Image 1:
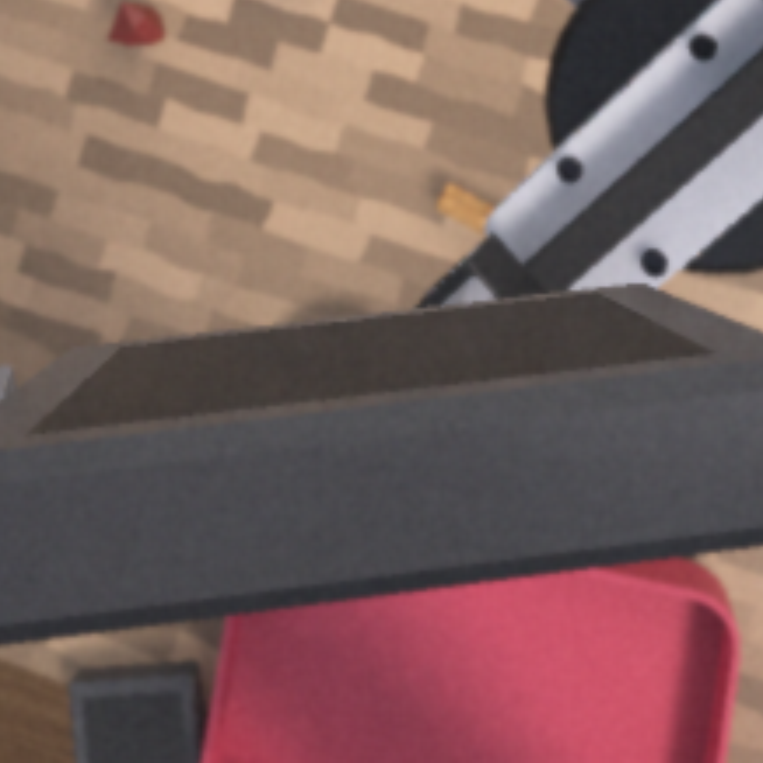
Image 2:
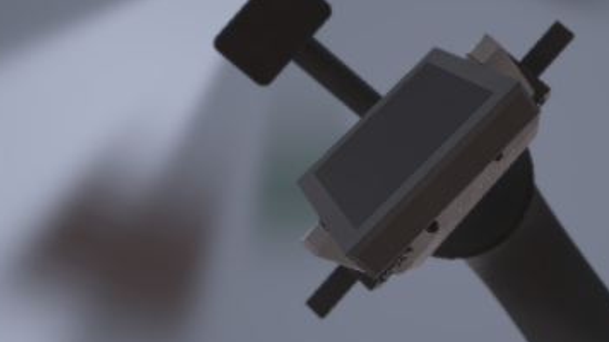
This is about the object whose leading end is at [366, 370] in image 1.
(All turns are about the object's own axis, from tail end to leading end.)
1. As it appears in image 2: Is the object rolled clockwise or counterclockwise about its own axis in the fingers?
clockwise
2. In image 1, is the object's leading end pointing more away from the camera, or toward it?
away
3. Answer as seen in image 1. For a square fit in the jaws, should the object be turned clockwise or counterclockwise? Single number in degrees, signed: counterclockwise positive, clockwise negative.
-6
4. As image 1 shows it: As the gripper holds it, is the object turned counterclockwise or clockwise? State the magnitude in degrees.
counterclockwise, 6°
